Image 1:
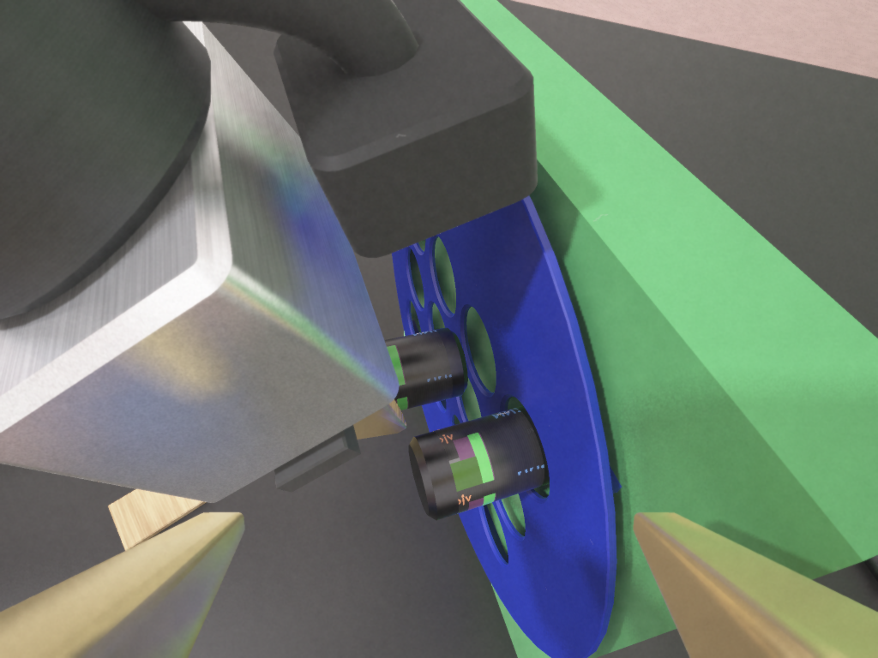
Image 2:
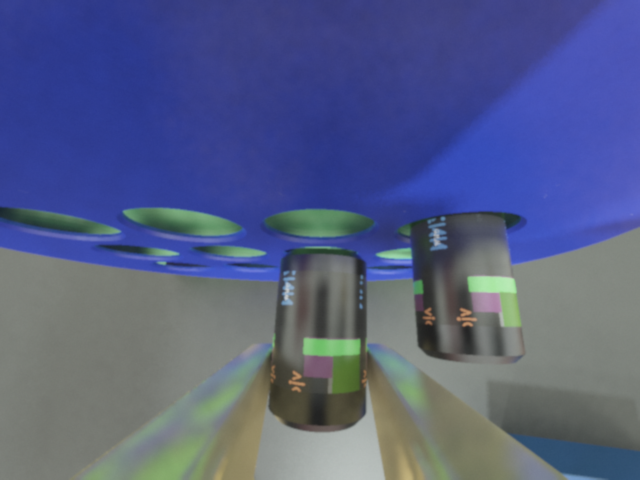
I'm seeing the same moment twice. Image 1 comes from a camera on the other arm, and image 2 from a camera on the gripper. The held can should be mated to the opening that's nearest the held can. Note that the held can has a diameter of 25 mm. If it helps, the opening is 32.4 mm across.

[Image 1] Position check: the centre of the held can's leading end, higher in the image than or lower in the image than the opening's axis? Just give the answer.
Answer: lower

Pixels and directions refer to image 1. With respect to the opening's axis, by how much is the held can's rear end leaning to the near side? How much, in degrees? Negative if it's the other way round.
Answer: -1

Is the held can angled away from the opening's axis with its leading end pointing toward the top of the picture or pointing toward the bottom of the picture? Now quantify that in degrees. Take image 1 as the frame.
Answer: down, 2 degrees
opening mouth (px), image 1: [476, 350]
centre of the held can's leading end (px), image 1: [458, 360]
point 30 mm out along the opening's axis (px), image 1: [396, 370]
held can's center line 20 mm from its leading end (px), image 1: [404, 372]
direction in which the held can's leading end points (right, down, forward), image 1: [0.96, -0.20, 0.21]
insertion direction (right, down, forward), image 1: [0.95, -0.22, 0.23]
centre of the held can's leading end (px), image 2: [323, 255]
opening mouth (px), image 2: [319, 230]
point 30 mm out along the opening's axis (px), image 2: [317, 337]
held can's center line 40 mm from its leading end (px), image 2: [317, 408]
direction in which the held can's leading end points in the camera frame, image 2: [0.05, -0.97, 0.25]
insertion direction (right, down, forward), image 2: [0.02, -0.97, 0.25]
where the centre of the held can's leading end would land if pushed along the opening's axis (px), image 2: [324, 231]
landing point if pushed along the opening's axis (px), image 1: [477, 355]

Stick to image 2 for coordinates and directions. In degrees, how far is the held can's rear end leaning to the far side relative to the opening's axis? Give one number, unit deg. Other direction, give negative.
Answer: 0

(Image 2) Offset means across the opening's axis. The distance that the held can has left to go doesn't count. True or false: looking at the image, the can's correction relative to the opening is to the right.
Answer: False

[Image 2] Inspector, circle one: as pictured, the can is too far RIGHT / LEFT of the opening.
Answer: Right
